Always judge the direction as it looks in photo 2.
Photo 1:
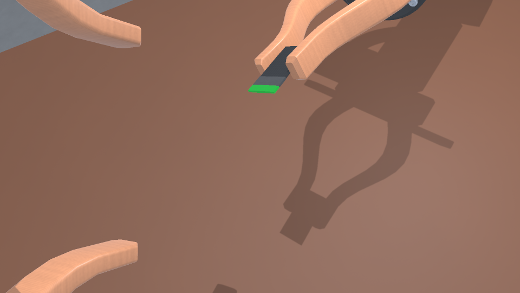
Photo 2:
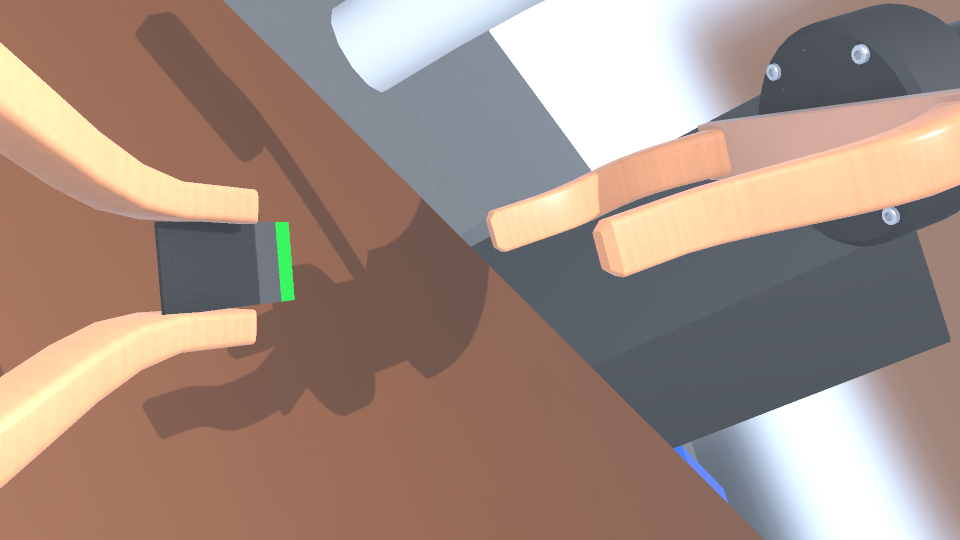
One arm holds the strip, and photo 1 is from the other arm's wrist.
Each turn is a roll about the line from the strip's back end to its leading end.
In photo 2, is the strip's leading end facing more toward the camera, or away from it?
Away
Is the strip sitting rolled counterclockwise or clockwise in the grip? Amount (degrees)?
4.7 deg counterclockwise
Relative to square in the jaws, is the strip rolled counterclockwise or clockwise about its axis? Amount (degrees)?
4.7 deg counterclockwise
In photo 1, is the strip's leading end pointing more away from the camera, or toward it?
Toward
